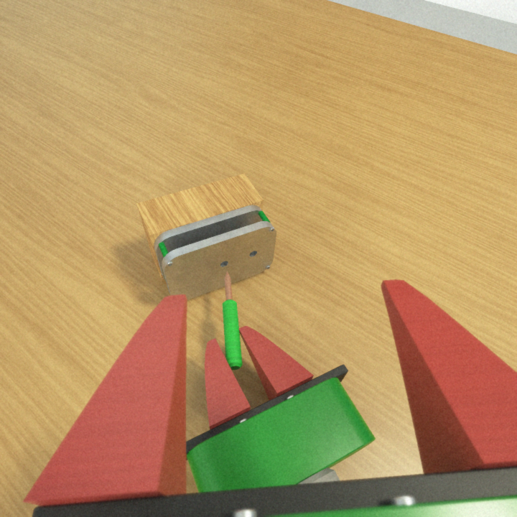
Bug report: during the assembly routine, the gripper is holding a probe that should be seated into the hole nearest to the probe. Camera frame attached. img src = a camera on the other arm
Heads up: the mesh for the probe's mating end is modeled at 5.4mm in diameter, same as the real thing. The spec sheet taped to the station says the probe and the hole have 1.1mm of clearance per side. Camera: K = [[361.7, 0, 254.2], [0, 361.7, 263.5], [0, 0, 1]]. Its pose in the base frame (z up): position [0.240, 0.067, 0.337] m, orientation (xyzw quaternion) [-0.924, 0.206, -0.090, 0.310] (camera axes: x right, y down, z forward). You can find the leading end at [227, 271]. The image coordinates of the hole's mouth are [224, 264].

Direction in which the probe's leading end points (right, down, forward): [-0.11, -0.79, 0.60]
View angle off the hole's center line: 55 degrees
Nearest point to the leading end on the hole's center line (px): [227, 270]
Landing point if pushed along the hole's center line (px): [223, 264]
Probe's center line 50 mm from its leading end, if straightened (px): [251, 317]
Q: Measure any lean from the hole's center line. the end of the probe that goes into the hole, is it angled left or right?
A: right
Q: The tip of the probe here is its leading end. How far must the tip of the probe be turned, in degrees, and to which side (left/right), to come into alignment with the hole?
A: 19 degrees, left
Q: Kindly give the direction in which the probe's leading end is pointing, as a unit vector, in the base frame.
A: [0.34, 0.94, 0.01]
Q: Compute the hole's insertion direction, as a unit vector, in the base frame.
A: [0.00, 1.00, 0.00]
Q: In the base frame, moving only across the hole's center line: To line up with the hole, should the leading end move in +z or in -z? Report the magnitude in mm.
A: +z, 1 mm
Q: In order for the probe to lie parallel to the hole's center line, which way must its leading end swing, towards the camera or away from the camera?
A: Towards
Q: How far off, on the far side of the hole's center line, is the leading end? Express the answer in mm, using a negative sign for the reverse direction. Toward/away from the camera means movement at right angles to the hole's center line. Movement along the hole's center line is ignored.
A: 1
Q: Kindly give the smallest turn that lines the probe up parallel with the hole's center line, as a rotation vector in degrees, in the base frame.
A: [0, 0, 20]
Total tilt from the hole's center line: 20 degrees
